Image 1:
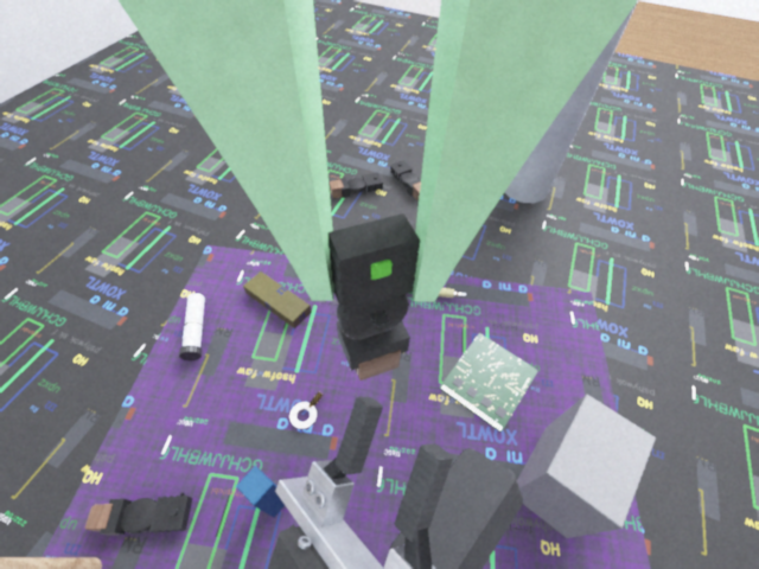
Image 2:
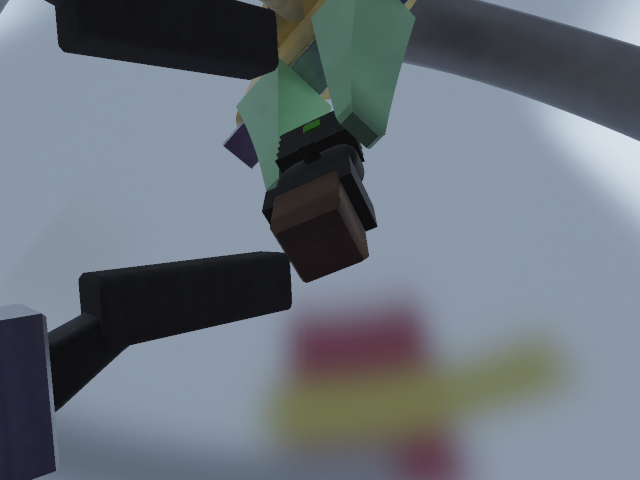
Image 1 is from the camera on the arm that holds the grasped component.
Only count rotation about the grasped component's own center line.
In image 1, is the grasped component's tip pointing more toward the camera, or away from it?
Away

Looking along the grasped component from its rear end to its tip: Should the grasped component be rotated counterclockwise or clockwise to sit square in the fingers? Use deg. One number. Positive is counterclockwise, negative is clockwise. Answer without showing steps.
-21

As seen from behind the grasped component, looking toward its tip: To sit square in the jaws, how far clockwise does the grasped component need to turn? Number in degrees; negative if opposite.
21
